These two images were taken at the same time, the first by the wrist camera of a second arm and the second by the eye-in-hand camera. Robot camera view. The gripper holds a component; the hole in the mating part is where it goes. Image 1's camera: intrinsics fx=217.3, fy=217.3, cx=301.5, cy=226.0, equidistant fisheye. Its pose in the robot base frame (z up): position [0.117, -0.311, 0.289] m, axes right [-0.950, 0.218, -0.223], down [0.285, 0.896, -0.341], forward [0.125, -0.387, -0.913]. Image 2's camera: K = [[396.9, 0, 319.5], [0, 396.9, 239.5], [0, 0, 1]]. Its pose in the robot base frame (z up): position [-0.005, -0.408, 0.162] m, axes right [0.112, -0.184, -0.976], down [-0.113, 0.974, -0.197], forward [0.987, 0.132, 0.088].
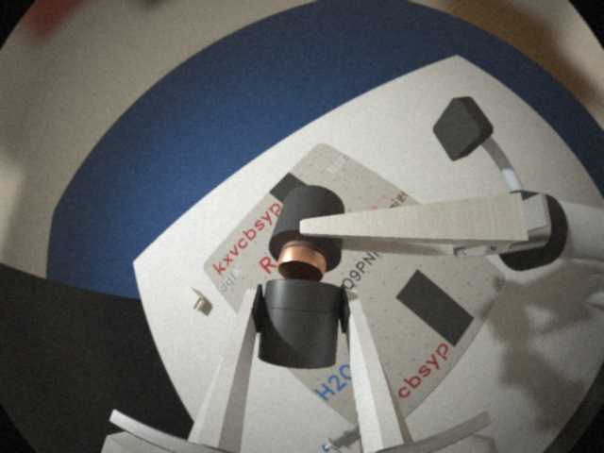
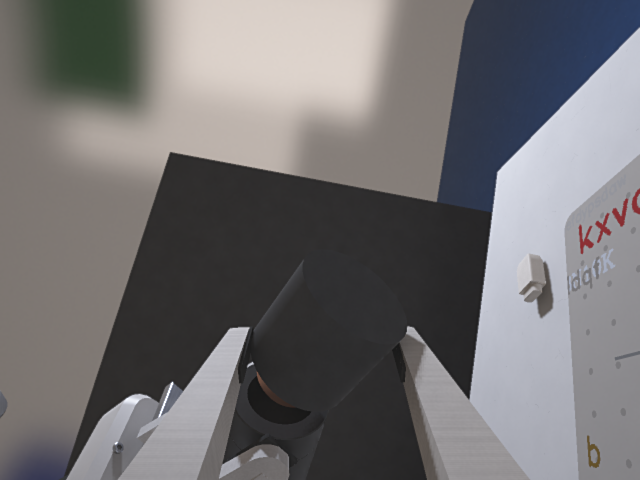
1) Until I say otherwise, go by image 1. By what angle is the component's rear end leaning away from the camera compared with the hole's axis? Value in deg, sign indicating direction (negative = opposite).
18
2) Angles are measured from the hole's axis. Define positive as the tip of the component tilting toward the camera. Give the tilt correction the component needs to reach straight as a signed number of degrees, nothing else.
-18
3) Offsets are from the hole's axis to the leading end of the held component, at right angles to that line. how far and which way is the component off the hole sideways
2.1 mm left
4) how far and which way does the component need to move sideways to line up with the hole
2.1 mm right
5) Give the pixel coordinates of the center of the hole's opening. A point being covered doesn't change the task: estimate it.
(303, 286)
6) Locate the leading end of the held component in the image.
(300, 273)
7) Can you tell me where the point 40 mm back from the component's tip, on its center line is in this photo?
(311, 219)
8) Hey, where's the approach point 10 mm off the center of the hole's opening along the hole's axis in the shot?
(304, 267)
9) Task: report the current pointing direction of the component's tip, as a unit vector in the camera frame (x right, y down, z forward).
[-0.18, 0.72, -0.67]
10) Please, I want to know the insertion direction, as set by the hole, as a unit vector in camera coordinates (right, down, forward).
[-0.08, 0.91, -0.42]
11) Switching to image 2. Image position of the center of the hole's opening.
(281, 395)
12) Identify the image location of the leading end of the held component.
(284, 378)
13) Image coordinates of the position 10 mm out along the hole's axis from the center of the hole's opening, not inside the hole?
(286, 376)
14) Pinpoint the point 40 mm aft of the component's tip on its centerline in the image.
(341, 310)
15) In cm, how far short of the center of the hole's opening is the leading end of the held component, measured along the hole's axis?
0.67 cm
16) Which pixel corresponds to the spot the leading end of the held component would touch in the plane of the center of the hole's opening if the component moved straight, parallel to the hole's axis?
(281, 390)
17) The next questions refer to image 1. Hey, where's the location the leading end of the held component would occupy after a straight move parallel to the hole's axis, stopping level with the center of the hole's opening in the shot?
(298, 286)
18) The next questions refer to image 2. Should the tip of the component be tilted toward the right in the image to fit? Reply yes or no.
yes
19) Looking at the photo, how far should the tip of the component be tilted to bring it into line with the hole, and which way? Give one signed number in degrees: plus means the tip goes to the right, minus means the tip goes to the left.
19°
